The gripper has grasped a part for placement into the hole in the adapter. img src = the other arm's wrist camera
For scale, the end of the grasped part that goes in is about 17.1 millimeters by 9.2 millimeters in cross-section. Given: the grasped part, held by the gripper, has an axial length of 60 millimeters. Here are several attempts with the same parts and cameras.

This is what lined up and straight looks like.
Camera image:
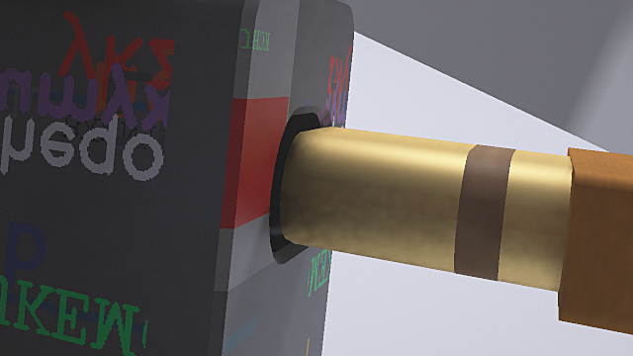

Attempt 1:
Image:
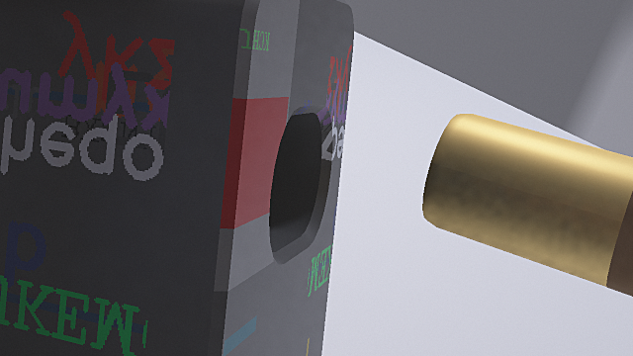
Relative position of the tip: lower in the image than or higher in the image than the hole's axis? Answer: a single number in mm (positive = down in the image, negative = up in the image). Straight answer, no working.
-2.6

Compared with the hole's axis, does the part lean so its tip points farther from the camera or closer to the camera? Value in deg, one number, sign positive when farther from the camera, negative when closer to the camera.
8.6
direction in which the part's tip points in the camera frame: [-0.79, -0.25, 0.56]

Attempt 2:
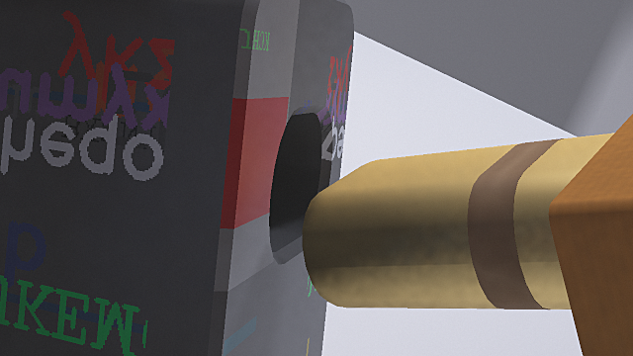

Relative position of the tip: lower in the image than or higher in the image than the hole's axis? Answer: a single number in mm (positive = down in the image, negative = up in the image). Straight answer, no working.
3.4

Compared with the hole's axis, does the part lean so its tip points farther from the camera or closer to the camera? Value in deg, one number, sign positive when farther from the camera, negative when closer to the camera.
19.9
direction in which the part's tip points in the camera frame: [-0.73, 0.17, 0.67]

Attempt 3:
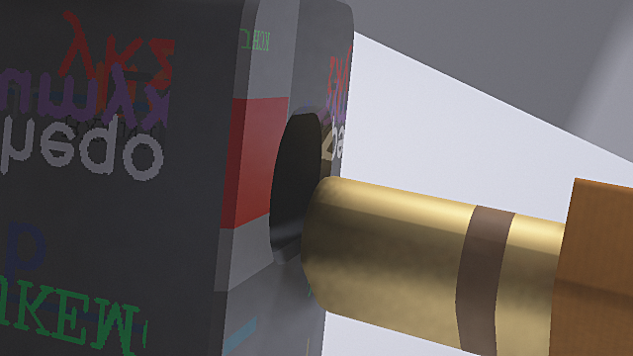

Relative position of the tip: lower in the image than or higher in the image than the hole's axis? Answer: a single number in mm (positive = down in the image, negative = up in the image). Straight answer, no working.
5.2

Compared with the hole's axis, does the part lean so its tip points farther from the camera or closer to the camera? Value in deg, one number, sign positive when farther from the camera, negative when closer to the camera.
4.0
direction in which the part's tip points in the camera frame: [-0.86, -0.14, 0.49]

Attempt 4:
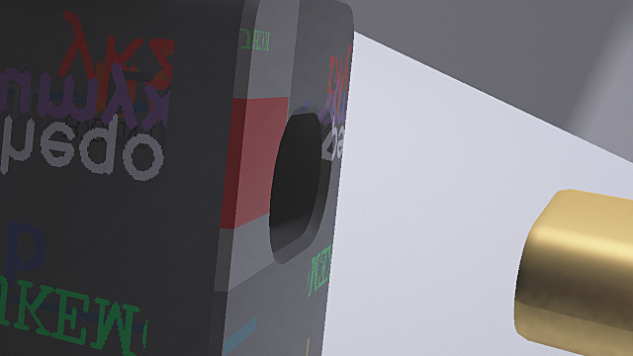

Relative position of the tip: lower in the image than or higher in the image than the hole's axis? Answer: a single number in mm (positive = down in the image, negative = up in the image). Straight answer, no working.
3.3

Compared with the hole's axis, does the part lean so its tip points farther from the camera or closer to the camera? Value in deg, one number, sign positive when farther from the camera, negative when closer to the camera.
10.4
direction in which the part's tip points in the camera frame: [-0.80, -0.12, 0.58]

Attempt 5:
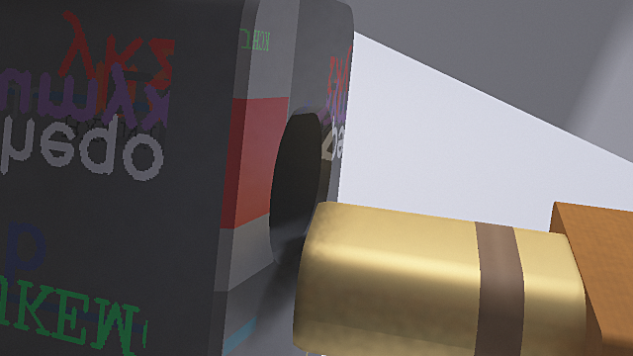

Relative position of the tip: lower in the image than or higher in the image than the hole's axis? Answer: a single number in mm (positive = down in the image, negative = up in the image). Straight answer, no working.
7.4

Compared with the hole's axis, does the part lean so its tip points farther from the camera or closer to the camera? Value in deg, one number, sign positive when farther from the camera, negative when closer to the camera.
-7.4
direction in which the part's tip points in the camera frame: [-0.95, -0.10, 0.30]

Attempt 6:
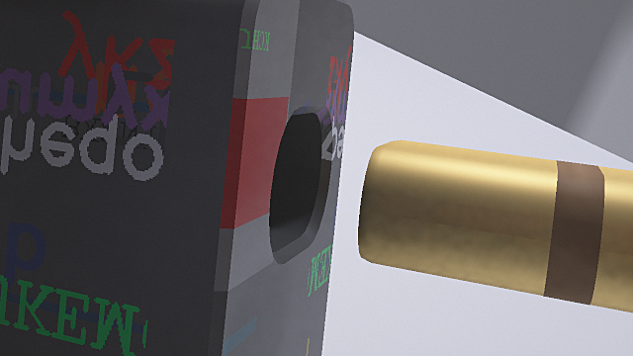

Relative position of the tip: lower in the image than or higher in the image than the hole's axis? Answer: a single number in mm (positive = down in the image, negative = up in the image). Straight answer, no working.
0.4

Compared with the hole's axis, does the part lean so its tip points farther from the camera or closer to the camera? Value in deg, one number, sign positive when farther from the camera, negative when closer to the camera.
-0.3
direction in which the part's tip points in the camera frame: [-0.90, -0.11, 0.42]

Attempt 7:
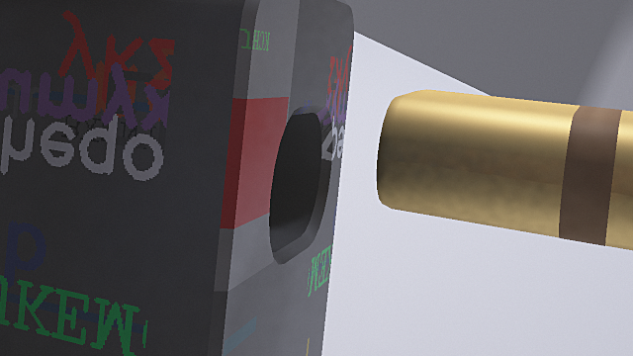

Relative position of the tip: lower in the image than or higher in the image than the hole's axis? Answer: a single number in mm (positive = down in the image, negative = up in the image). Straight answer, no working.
-4.1

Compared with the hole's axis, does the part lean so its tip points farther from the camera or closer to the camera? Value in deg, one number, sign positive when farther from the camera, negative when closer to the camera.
4.2
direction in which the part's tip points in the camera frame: [-0.87, -0.10, 0.49]
